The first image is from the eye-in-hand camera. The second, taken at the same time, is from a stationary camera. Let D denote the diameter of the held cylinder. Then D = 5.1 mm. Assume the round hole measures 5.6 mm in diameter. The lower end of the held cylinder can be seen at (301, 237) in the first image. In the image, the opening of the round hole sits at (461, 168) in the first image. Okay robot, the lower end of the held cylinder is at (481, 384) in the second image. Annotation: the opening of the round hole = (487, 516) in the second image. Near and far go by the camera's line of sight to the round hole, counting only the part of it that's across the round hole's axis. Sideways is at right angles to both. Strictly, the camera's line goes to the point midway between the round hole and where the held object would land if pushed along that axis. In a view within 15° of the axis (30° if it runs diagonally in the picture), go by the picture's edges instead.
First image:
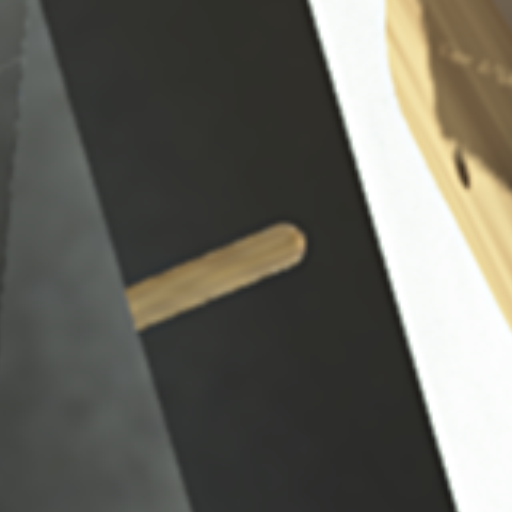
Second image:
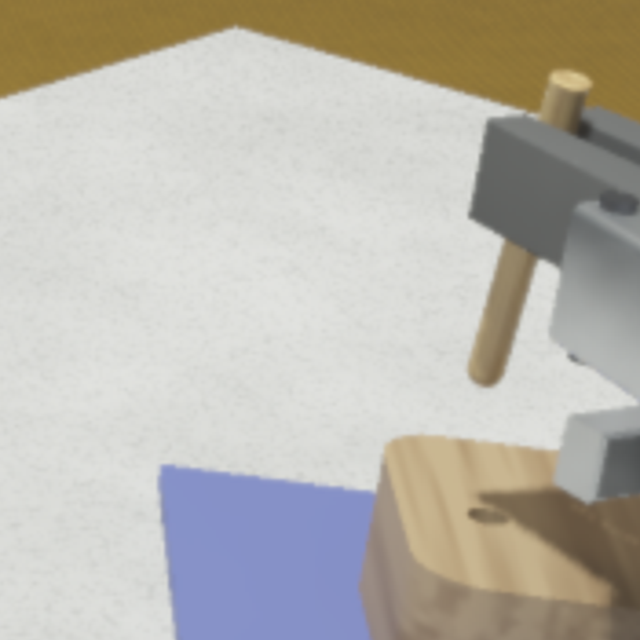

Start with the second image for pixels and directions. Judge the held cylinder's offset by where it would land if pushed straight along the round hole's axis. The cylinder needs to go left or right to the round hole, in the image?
Right
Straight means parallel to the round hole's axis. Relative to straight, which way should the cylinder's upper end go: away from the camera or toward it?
Its upper end should go away from the camera.
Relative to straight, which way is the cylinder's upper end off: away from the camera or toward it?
Its upper end is off toward the camera.
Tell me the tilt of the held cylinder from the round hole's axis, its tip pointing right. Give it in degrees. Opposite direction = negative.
-4.2
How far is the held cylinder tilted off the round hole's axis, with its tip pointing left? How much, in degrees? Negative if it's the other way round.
4.2
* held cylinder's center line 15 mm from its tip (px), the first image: (193, 283)
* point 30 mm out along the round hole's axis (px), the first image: (222, 236)
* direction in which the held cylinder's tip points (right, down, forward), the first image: [0.92, -0.39, 0.03]
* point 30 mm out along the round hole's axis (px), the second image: (525, 324)
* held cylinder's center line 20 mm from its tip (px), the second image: (516, 264)
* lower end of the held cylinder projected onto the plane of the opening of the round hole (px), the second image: (456, 513)
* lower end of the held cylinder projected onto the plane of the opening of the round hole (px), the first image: (461, 192)
